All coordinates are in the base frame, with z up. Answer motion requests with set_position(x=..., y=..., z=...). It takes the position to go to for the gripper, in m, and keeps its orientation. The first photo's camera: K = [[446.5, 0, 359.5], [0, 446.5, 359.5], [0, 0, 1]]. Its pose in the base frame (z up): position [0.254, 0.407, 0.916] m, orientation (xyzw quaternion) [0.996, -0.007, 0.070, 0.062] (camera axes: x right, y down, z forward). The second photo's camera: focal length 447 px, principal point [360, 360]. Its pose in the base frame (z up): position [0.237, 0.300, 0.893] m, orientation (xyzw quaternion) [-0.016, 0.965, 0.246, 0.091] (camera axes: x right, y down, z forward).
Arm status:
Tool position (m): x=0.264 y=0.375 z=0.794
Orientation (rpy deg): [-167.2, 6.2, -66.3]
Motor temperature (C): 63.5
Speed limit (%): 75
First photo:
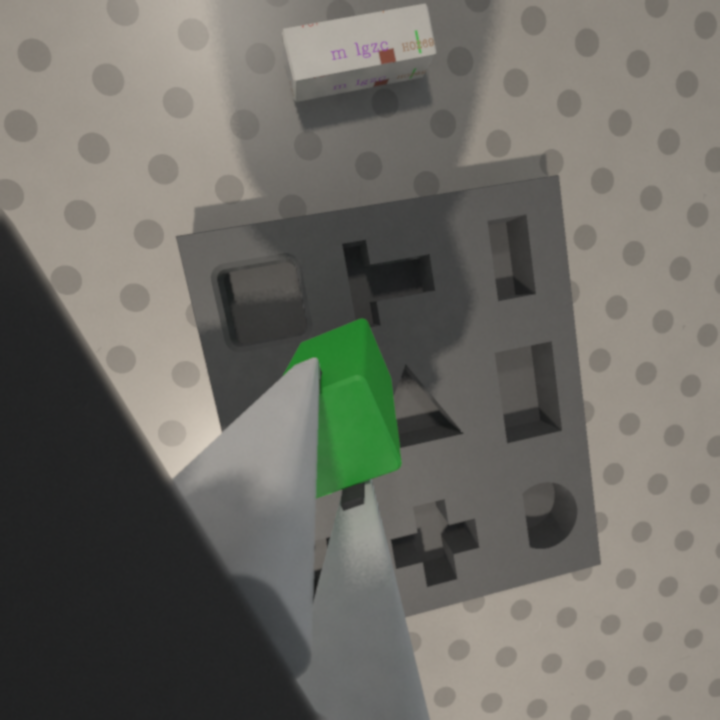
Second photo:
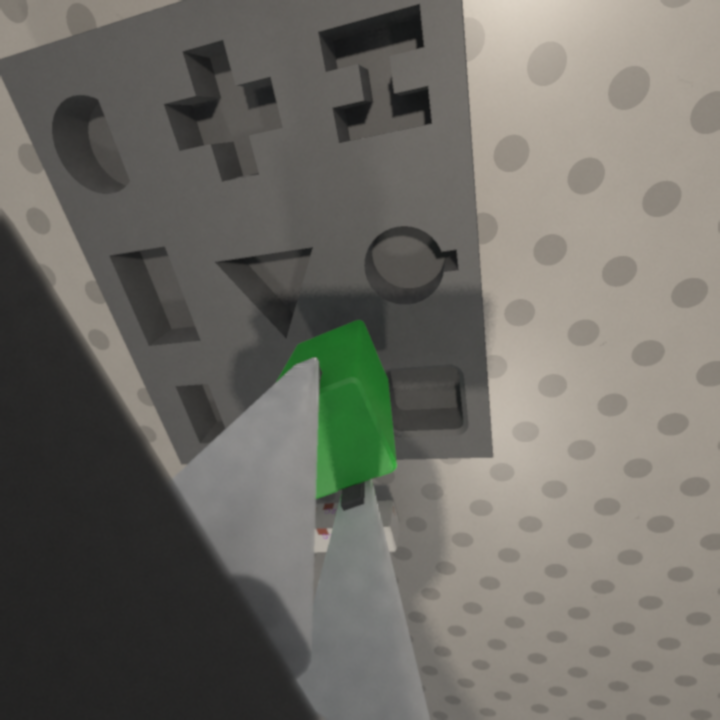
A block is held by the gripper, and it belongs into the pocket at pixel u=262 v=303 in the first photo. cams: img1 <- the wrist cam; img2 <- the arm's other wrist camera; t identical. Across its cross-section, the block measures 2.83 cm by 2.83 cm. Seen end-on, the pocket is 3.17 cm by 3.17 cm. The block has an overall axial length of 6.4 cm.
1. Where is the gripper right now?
x=0.264 y=0.375 z=0.794
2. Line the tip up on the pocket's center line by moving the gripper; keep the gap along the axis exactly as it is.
set_position(x=0.232, y=0.398, z=0.794)
